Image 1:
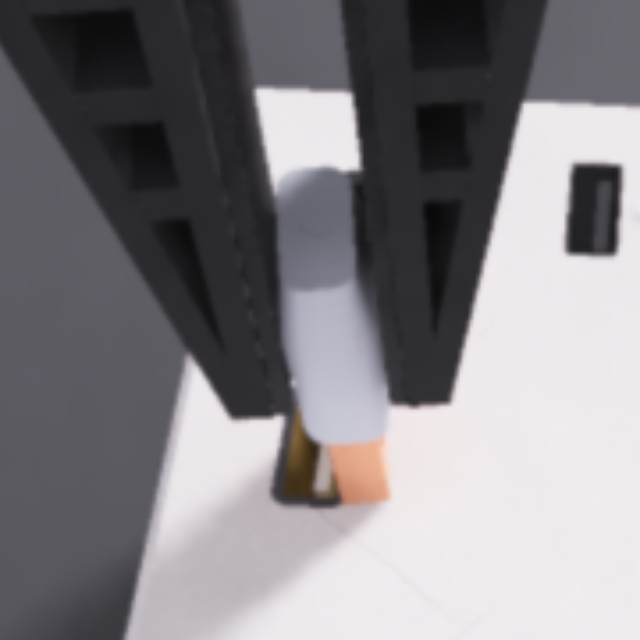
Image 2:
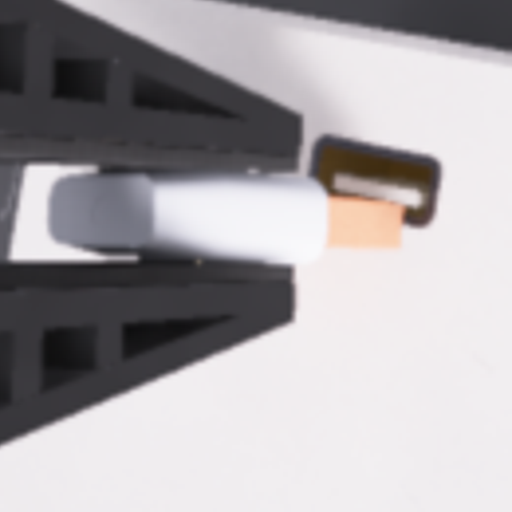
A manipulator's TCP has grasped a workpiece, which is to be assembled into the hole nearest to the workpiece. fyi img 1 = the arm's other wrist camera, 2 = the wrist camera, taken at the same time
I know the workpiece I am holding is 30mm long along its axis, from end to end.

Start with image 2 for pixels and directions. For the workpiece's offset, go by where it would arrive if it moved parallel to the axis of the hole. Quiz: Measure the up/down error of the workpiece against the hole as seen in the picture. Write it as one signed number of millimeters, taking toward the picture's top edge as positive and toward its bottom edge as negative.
-4.3 mm
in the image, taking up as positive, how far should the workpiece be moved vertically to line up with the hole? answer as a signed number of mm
+4.3 mm
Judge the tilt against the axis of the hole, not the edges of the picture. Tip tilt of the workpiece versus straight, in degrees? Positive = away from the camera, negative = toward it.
-5°
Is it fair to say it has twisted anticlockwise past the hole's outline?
Yes
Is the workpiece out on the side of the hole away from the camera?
Yes
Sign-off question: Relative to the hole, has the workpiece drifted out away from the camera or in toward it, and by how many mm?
Out away from the camera, 1.6 mm
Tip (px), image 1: x=363, y=448
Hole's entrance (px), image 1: x=317, y=443
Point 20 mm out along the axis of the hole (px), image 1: x=288, y=289
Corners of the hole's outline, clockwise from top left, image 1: x=300, y=389, x=352, y=392, x=335, y=499, x=281, y=495
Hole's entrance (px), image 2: x=373, y=181
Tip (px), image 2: x=352, y=225
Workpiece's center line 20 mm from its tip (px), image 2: x=196, y=216
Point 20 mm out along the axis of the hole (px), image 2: x=237, y=173
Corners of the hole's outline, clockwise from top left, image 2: x=323, y=144, x=434, y=166, x=424, y=218, x=314, y=195
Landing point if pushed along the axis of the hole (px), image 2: x=357, y=225
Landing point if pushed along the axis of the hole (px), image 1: x=364, y=453
